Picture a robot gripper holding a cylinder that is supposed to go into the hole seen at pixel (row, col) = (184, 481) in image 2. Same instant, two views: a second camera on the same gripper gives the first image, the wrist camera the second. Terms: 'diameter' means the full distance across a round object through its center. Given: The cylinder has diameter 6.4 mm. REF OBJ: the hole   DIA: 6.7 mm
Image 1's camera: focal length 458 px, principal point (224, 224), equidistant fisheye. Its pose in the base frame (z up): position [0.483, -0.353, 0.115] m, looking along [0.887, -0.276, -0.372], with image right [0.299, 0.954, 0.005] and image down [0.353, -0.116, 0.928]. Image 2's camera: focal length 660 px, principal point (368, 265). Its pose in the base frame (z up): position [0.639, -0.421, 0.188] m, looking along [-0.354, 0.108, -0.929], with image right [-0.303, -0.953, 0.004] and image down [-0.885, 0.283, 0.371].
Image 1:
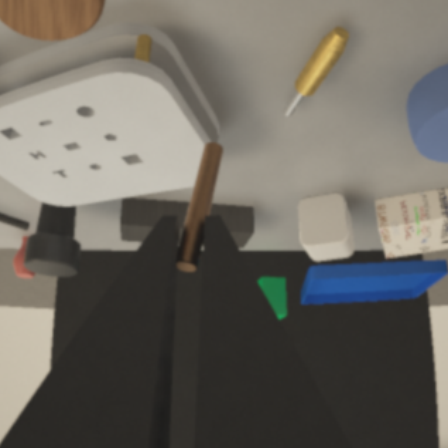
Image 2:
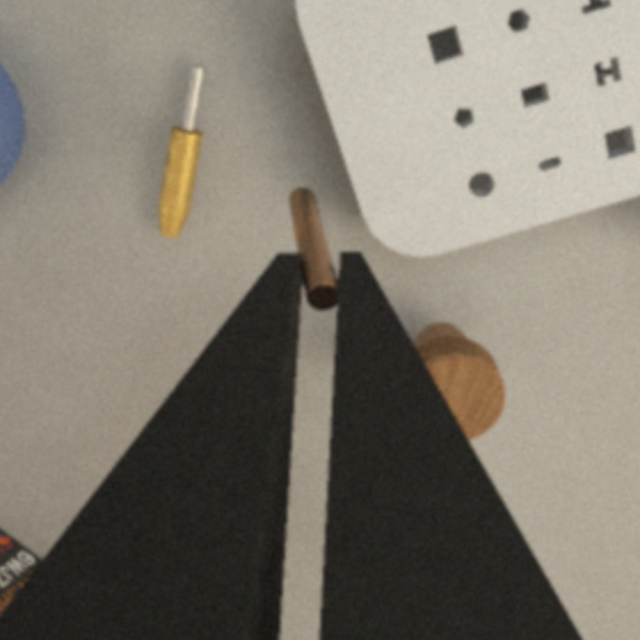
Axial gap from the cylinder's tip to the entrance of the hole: 15.4 mm
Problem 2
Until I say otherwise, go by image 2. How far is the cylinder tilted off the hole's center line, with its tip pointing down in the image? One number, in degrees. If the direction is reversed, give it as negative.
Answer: -9
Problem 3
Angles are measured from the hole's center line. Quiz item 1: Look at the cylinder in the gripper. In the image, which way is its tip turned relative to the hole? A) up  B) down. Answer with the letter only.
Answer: A
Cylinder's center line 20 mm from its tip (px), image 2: (311, 239)
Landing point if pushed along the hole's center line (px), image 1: (214, 109)
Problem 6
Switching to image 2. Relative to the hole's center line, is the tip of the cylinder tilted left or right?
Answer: Left
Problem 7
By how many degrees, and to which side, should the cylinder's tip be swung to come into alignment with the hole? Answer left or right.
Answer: 10 degrees, right
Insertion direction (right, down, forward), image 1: [-0.01, -0.93, 0.37]
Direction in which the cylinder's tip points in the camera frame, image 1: [0.17, -0.85, 0.50]
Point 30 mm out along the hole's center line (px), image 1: (73, 189)
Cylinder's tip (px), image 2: (302, 199)
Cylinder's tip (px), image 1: (214, 147)
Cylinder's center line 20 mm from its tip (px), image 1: (201, 198)
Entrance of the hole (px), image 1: (85, 111)
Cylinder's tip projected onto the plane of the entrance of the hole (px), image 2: (307, 182)
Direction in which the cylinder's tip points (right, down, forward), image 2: [-0.18, -0.50, 0.85]
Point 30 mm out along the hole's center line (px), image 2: (504, 220)
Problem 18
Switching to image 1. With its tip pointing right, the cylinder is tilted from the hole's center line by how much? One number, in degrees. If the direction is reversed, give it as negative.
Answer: 12
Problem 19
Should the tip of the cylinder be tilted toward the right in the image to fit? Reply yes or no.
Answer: no
